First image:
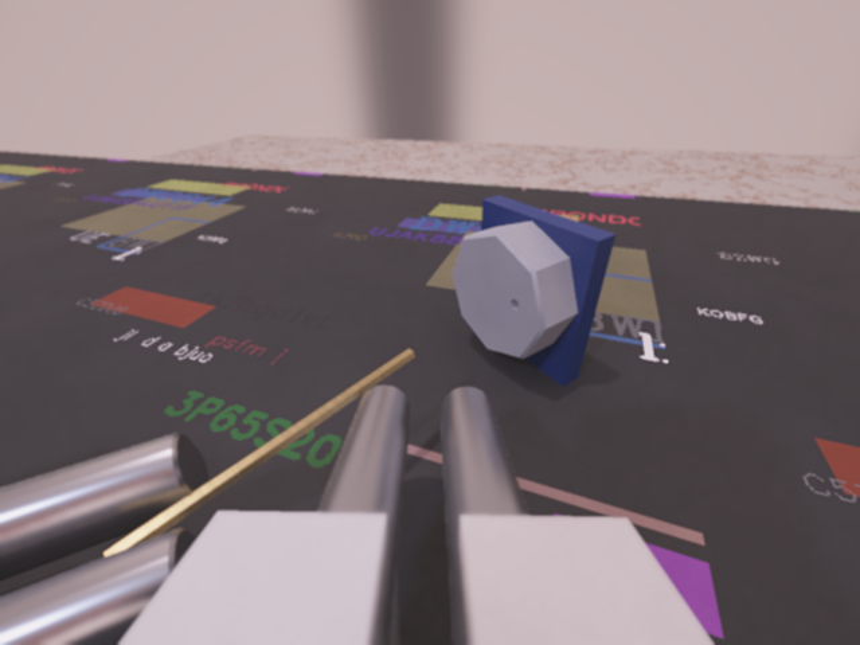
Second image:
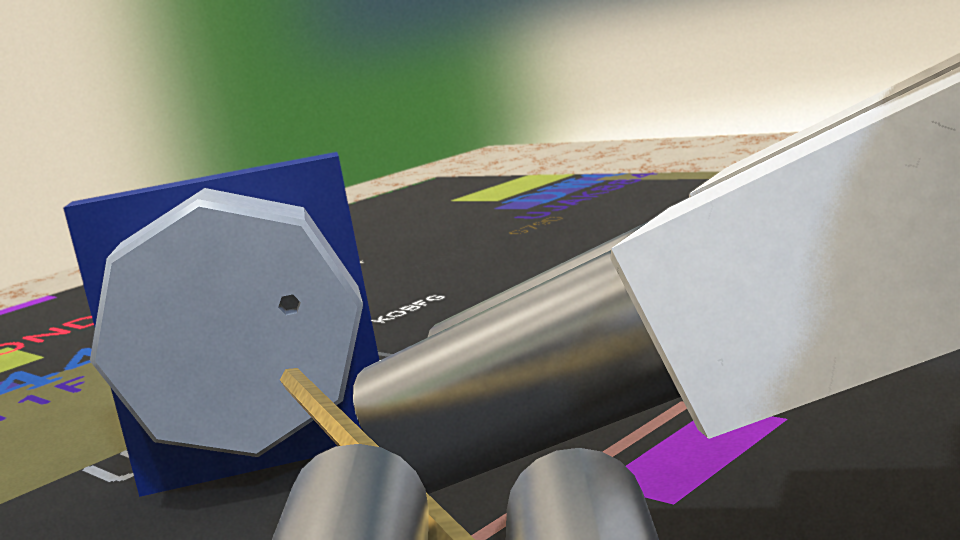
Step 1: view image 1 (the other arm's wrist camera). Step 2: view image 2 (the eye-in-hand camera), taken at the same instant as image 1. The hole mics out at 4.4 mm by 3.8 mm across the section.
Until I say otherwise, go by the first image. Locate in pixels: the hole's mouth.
(515, 304)
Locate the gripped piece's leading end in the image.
(411, 353)
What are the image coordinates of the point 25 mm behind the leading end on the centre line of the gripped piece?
(345, 398)
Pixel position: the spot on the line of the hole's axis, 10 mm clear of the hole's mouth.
(494, 313)
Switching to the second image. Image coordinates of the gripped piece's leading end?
(291, 378)
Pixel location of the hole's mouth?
(289, 304)
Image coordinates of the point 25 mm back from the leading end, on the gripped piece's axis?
(335, 423)
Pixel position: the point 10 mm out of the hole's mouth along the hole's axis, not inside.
(289, 317)
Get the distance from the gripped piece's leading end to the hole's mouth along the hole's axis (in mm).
44 mm
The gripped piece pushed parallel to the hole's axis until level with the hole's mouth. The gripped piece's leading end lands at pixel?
(291, 309)
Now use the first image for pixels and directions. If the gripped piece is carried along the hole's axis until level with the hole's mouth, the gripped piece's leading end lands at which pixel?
(515, 307)
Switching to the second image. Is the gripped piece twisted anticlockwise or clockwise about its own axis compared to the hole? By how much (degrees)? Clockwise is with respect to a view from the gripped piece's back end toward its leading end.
clockwise, 11°
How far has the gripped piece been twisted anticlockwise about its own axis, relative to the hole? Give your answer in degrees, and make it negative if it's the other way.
-11
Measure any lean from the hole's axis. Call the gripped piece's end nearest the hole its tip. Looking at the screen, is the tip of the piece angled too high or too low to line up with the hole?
Too low
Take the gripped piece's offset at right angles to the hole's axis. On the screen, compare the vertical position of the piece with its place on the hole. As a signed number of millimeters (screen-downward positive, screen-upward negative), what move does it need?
-1 mm
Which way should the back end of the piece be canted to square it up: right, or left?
It should be canted left.
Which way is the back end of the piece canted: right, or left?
It's canted right.
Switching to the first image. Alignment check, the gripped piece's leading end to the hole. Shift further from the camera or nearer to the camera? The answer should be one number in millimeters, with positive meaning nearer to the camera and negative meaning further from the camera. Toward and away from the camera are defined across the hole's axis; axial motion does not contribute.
+1
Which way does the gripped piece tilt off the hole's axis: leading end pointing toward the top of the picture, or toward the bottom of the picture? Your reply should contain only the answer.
up
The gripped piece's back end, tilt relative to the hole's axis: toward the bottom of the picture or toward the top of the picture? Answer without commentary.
down
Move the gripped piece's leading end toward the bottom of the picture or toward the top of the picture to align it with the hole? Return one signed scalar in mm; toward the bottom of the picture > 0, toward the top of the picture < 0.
-1
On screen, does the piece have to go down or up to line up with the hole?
Up
